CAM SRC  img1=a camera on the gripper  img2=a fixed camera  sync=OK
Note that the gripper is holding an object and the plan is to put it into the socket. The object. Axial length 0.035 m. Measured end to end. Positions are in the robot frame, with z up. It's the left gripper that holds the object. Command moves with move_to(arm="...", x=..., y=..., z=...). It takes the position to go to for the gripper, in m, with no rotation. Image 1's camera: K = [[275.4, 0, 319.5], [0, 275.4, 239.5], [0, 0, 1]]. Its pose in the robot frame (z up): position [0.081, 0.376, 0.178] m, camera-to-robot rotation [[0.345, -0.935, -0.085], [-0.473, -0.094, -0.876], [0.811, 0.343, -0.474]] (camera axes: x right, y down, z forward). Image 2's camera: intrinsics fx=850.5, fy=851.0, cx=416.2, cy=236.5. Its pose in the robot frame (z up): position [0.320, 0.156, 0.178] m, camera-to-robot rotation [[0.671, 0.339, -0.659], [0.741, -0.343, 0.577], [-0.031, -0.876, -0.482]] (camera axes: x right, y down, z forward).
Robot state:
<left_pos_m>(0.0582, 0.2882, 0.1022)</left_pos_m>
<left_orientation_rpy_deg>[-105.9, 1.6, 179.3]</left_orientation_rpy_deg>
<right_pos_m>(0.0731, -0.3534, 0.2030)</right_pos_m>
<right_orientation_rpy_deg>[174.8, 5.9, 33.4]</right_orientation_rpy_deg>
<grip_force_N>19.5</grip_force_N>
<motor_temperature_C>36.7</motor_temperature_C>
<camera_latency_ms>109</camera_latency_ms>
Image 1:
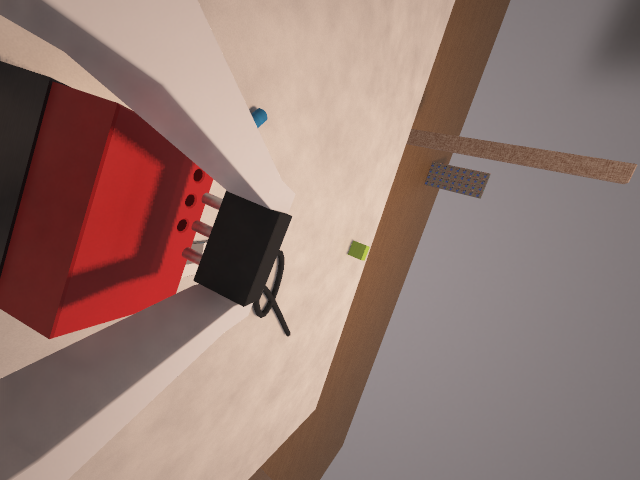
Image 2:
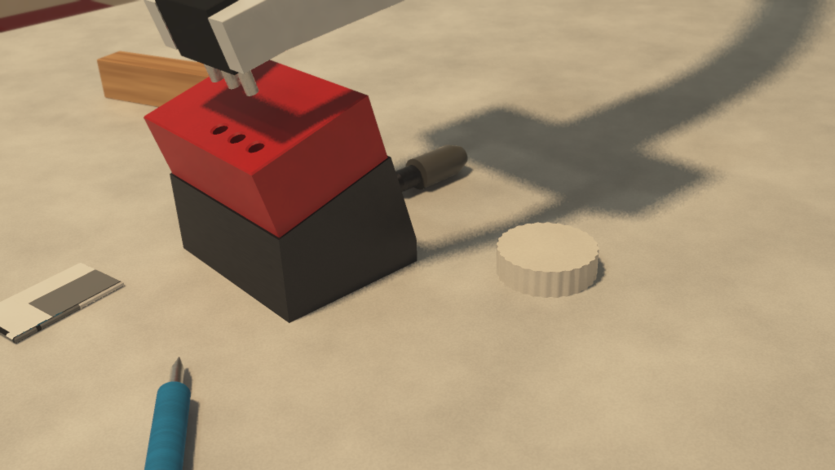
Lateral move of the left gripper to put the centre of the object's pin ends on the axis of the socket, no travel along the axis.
move_to(arm="left", x=0.0655, y=0.2785, z=0.0994)
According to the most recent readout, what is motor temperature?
36.7 C
